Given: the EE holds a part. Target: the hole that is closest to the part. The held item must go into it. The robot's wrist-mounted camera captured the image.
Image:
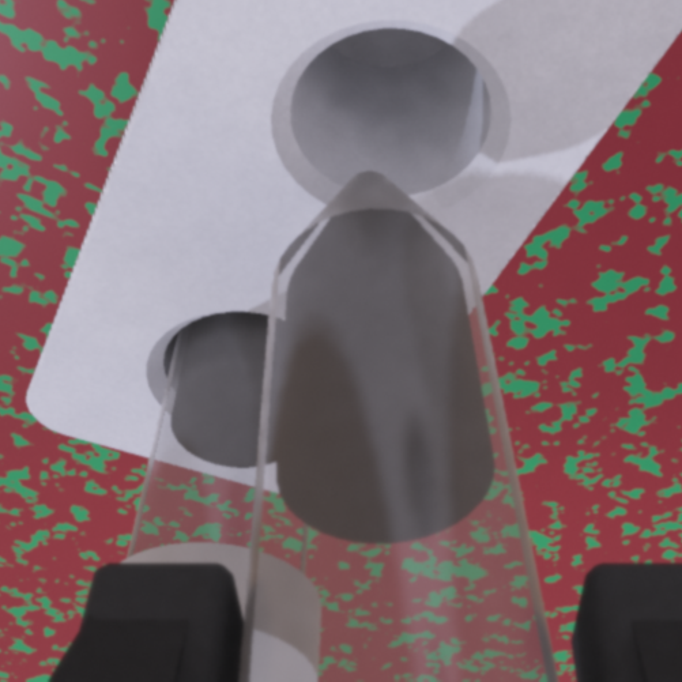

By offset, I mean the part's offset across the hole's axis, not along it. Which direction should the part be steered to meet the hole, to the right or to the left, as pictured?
It should be steered to the right.
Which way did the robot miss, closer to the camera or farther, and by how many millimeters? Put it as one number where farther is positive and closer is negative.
+7.0 mm
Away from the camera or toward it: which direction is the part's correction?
Toward the camera.
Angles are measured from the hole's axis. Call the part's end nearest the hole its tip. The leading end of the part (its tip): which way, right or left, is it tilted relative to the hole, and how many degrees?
Left, 2°
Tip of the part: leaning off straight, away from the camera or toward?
Away
